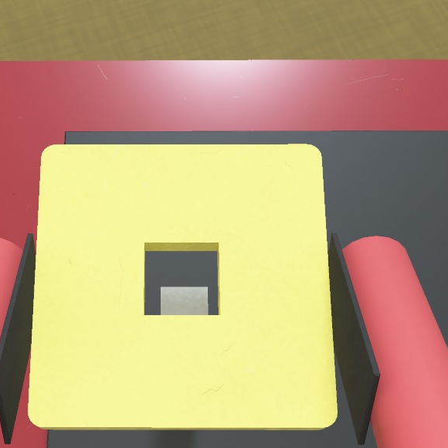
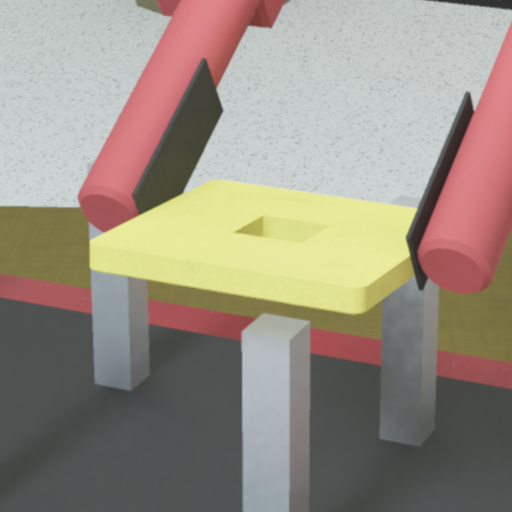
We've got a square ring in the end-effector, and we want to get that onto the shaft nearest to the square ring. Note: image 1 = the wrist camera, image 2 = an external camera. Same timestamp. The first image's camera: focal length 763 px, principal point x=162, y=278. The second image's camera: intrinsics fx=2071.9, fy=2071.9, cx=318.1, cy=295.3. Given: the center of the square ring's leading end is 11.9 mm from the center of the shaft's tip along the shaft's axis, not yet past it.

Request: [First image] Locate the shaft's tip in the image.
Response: x=184, y=308
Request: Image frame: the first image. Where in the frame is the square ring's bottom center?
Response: x=181, y=285
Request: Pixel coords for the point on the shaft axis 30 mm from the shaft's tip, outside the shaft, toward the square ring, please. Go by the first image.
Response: x=188, y=234
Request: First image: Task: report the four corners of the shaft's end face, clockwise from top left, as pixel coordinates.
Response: x=160, y=286, x=207, y=286, x=208, y=331, x=160, y=331
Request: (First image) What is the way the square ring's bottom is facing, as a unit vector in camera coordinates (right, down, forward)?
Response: [0.01, 0.28, 0.96]
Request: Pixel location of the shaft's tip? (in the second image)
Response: x=276, y=326
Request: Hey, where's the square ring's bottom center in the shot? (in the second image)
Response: x=281, y=254
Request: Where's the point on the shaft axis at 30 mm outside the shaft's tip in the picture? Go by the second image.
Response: x=276, y=142
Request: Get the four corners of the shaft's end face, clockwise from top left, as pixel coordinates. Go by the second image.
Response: x=241, y=331, x=263, y=313, x=310, y=321, x=289, y=340
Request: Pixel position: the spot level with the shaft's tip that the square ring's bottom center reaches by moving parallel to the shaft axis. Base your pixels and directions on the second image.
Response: x=281, y=326
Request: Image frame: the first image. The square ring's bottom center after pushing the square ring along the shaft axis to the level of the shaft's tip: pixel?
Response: x=180, y=310
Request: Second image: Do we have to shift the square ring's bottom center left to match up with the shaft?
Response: Yes
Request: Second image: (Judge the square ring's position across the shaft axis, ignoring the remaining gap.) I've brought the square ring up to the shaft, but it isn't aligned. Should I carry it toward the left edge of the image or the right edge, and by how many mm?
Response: The left edge, 0.7 mm
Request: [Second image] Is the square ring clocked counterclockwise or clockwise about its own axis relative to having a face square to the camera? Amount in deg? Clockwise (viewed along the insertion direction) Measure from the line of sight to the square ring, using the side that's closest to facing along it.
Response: Clockwise, 23°
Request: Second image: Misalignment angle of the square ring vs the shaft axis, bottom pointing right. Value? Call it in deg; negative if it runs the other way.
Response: -2
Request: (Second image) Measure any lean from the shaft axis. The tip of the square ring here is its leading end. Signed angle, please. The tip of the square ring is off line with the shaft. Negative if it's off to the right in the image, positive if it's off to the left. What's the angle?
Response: 2°
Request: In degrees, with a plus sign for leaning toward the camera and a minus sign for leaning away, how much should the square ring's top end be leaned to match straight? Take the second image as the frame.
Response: +5°
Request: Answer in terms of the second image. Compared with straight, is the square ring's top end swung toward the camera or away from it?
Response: The top end is swung away from the camera.
